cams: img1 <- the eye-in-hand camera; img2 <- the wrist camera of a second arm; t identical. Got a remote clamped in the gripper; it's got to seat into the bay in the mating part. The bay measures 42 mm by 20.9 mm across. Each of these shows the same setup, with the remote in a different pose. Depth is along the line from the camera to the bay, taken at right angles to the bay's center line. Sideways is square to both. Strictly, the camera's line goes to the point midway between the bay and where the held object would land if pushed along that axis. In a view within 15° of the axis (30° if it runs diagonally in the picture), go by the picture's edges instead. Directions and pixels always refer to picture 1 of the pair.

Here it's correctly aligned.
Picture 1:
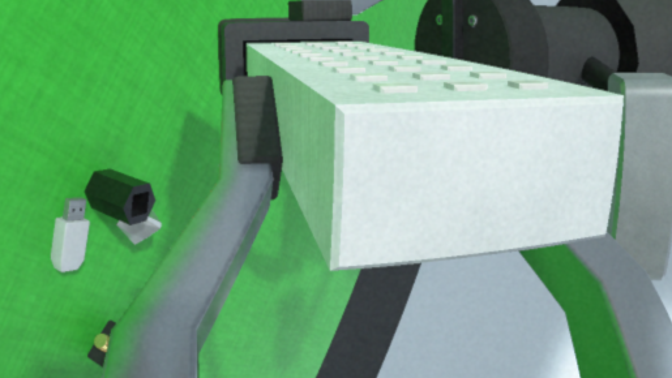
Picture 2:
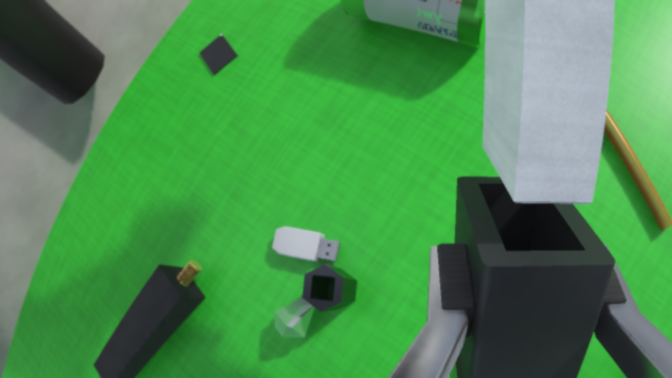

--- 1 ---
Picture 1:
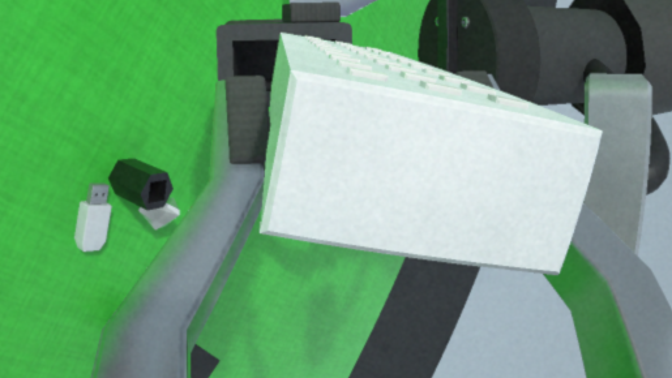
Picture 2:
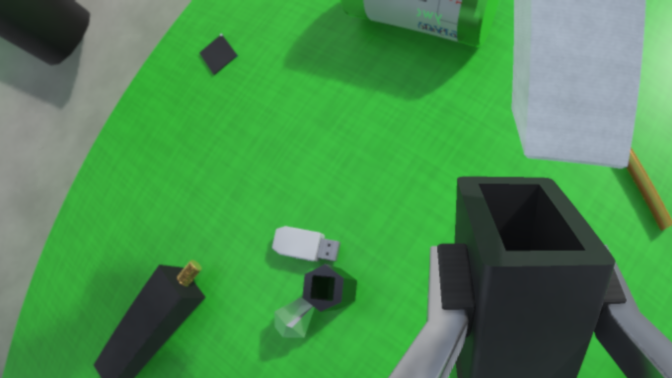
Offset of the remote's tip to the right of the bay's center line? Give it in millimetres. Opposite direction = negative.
16.4
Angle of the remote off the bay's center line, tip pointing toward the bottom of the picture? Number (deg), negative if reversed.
0
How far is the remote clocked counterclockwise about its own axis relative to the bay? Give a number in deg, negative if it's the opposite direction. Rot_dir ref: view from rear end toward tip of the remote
-11
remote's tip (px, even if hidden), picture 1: [332, 69]
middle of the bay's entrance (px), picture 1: [284, 65]

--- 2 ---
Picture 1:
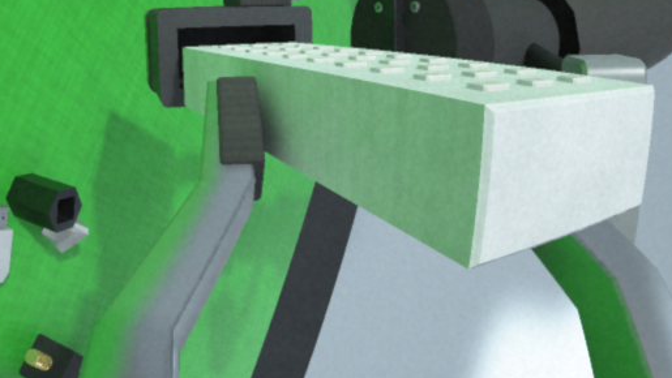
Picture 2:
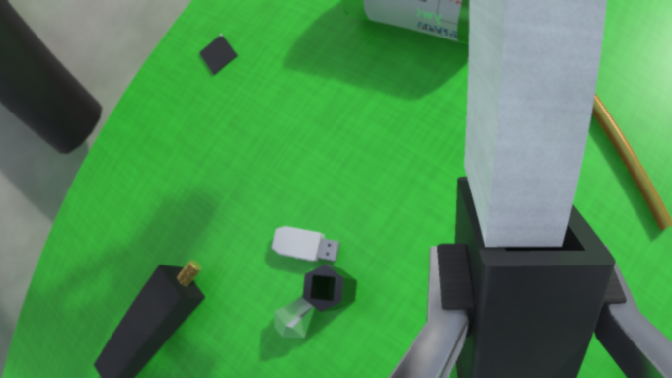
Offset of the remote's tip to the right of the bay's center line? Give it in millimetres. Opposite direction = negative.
0.3
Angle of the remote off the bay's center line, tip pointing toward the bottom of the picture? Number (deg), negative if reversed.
0
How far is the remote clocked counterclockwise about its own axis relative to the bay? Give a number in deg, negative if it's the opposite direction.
0
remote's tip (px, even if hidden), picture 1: [240, 72]
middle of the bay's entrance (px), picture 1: [238, 55]

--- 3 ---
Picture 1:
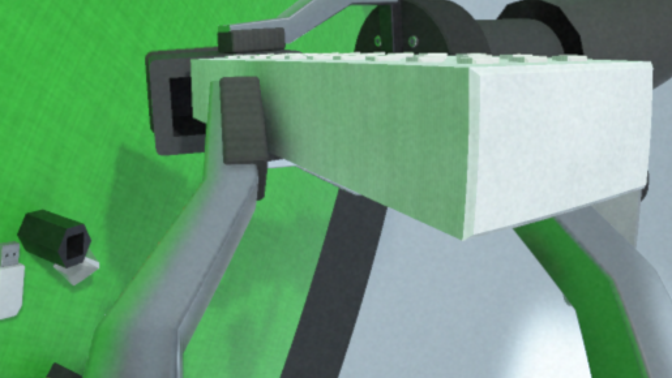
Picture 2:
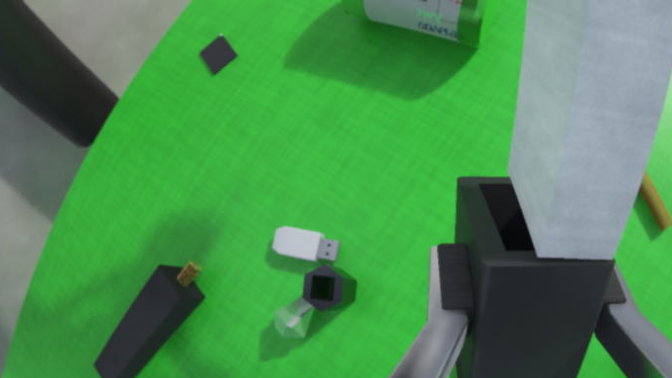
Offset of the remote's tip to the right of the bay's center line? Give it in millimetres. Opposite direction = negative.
5.7
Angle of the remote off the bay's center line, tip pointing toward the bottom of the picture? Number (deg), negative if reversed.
2
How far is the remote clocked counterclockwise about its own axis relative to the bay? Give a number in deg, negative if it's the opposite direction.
-2
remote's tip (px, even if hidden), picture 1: [248, 85]
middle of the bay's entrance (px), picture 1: [230, 103]

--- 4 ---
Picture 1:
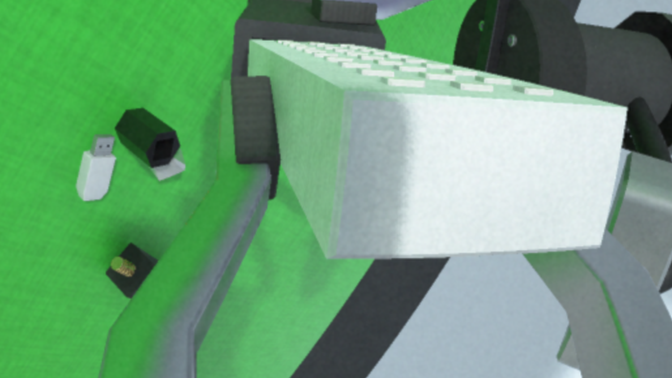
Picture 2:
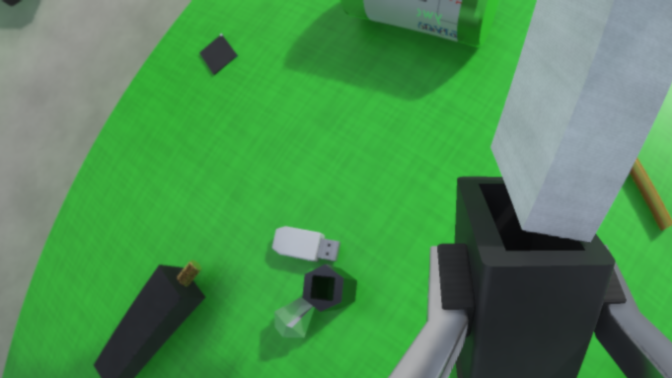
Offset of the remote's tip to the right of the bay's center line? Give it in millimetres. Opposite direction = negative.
-0.4
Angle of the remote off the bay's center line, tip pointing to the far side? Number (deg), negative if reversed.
12
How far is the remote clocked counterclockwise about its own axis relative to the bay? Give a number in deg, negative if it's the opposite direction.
2
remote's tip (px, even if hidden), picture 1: [305, 70]
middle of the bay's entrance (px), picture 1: [306, 71]

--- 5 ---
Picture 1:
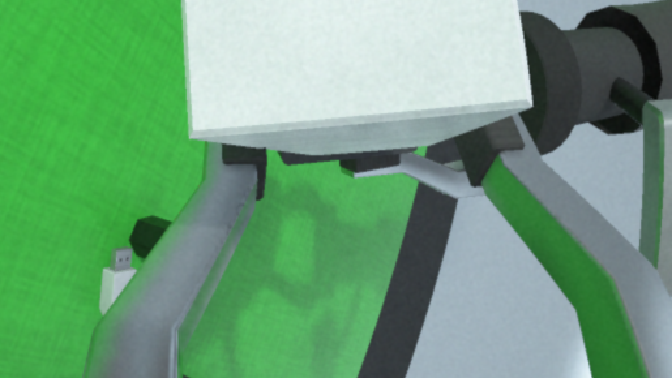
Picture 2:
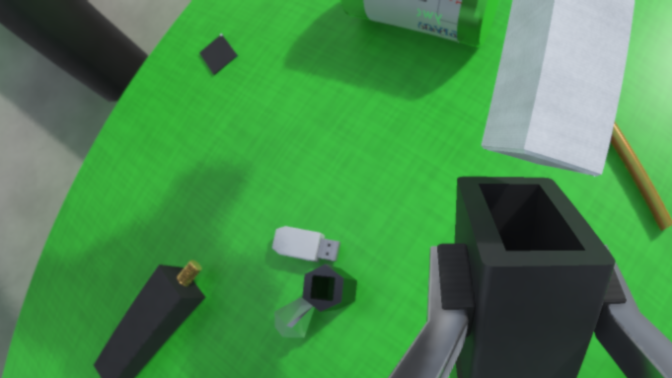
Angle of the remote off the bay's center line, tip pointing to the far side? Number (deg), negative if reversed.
22
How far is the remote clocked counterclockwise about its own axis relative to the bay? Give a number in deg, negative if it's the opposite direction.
0
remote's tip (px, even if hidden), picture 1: [369, 123]
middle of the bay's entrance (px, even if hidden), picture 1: [350, 115]
